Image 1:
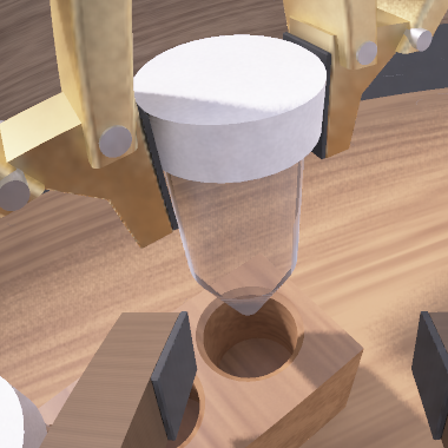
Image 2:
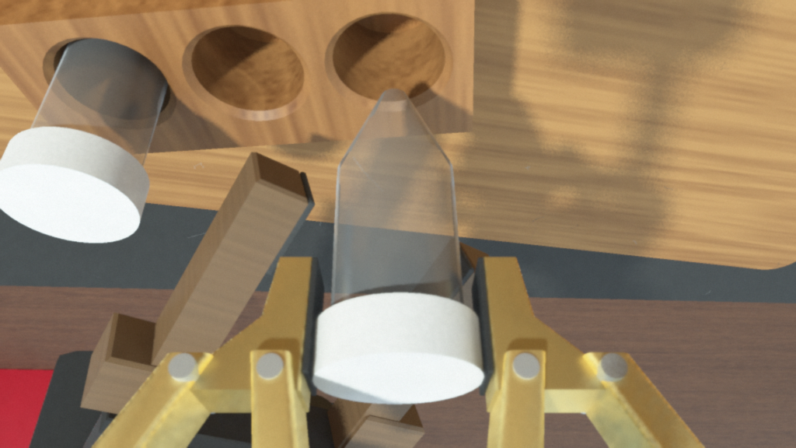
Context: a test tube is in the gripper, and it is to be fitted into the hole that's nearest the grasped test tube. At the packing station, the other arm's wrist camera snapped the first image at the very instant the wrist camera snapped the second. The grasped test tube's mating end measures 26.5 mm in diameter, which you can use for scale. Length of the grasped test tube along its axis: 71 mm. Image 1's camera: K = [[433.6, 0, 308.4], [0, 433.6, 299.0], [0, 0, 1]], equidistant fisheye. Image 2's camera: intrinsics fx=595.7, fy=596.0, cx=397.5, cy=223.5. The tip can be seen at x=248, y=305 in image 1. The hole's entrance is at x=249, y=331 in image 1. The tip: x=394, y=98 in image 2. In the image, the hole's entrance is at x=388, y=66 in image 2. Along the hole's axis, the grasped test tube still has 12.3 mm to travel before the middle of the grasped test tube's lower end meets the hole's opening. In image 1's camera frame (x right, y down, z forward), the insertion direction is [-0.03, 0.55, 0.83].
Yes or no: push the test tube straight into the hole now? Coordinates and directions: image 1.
No. Move the test tube 1.3 mm to the near side. Then push it straight in.
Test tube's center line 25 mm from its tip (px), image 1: x=242, y=249
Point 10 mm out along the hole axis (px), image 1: x=246, y=313
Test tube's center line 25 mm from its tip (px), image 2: x=395, y=179
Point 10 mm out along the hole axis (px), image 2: x=388, y=93
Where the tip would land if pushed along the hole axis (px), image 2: x=394, y=63
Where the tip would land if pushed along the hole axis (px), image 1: x=251, y=327
